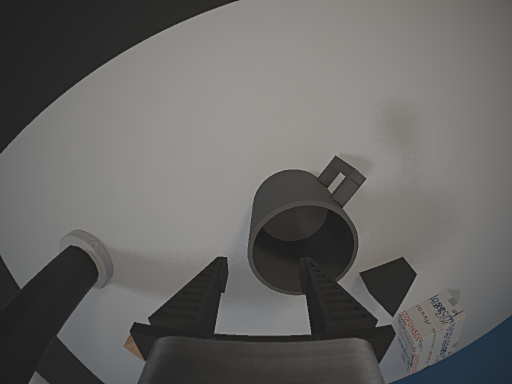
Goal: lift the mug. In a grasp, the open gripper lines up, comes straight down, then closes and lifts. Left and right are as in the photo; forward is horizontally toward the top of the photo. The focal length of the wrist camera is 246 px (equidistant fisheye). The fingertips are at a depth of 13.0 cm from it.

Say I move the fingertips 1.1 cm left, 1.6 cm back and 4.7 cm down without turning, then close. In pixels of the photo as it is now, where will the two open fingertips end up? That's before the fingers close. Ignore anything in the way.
(222, 245) and (274, 246)

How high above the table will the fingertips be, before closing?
7.6 cm

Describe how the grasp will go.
It's held firmly, and lifts cleanly.
